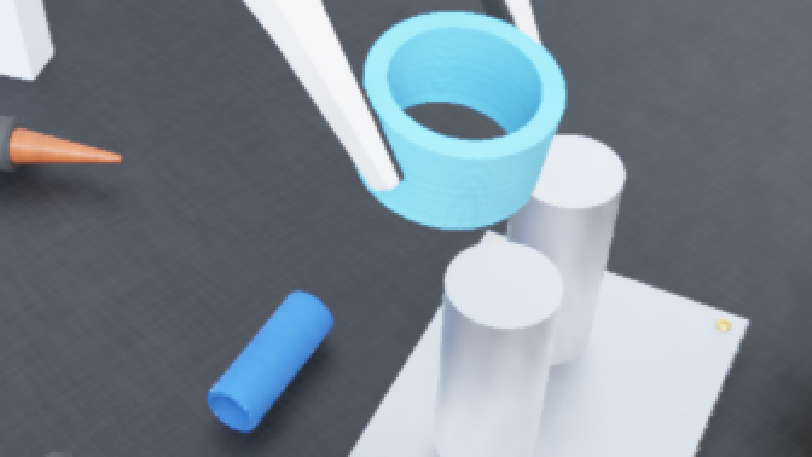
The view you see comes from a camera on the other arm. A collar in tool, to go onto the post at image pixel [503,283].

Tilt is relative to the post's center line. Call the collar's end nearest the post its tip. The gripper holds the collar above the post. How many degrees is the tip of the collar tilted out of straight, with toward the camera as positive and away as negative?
-6°

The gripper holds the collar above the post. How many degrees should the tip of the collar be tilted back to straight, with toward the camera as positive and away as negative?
+6°

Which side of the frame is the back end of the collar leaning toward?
Right

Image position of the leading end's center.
(446, 155)

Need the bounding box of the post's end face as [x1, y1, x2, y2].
[445, 242, 562, 328]

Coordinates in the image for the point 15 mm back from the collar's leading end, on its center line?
(459, 102)

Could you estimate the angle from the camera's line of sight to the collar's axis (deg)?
42

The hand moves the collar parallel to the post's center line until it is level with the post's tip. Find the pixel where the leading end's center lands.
(438, 278)

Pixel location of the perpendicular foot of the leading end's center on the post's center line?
(519, 160)

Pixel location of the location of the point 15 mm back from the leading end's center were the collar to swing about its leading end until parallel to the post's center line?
(450, 94)
